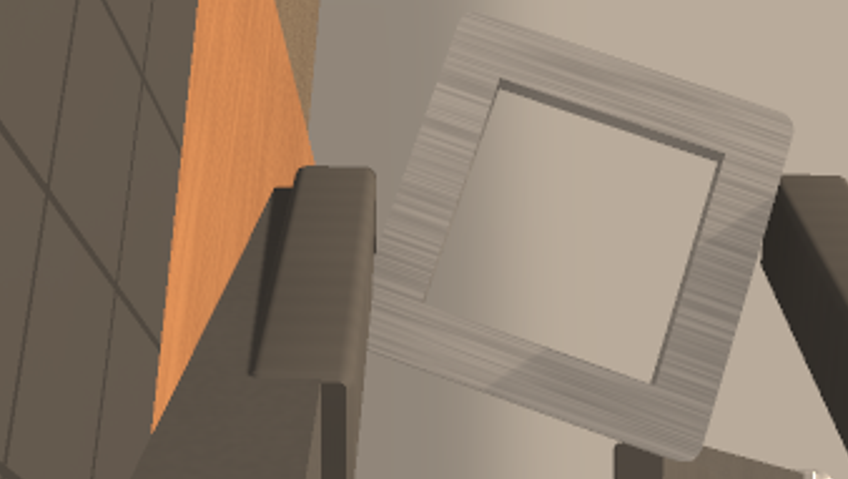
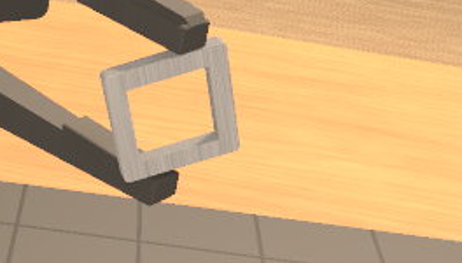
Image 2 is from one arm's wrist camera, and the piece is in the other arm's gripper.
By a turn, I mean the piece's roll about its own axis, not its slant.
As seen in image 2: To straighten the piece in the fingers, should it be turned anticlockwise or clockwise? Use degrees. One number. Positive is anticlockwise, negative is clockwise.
-18.3

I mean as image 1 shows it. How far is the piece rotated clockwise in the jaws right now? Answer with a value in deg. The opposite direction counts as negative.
18.3

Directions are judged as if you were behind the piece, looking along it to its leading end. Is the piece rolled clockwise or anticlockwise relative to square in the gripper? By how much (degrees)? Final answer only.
18.3 deg clockwise

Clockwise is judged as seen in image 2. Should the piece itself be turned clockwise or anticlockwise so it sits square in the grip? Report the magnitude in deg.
18.3 deg clockwise
